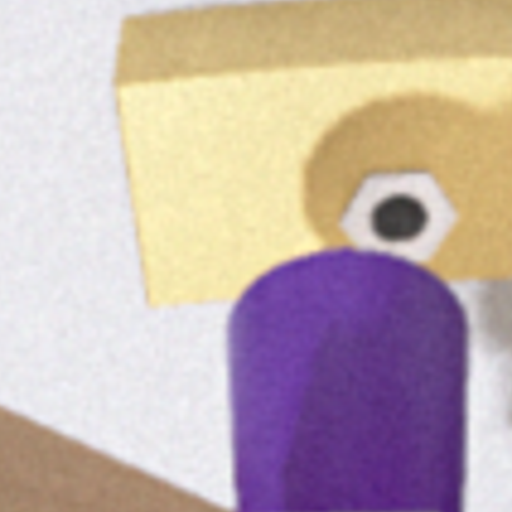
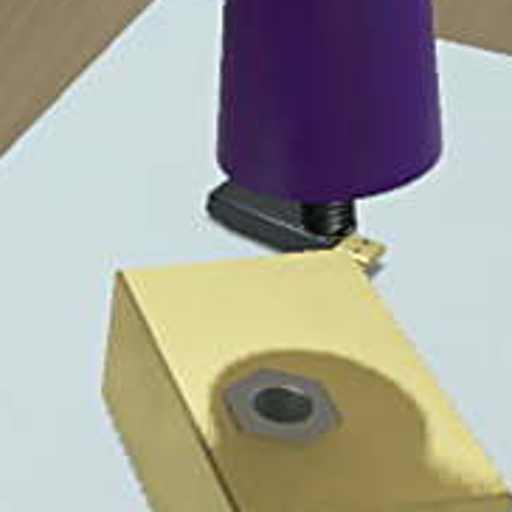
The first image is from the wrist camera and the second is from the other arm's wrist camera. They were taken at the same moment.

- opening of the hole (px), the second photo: (282, 403)
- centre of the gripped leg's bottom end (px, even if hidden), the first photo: (346, 272)
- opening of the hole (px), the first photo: (398, 219)
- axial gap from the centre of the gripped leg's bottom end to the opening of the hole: 24.5 mm
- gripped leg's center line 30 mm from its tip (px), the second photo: (326, 38)
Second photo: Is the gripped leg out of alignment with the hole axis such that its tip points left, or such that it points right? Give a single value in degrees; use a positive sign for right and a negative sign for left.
10
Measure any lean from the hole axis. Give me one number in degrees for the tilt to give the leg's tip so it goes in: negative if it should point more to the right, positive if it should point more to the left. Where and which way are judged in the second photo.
+10°
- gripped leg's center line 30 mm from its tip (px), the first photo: (349, 441)
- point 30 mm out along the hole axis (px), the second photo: (314, 237)
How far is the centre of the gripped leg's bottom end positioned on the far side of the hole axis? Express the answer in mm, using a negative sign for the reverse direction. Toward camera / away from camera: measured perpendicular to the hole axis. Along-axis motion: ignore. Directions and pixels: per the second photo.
12.3
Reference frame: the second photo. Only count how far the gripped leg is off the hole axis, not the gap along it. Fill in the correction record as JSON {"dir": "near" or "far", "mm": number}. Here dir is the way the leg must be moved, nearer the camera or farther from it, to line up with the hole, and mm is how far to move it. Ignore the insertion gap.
{"dir": "near", "mm": 12.3}
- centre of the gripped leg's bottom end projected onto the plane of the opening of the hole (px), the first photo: (329, 185)
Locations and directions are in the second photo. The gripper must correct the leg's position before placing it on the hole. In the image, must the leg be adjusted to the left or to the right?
To the left
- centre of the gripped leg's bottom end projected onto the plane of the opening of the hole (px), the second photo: (302, 357)
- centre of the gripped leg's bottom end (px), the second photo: (328, 225)
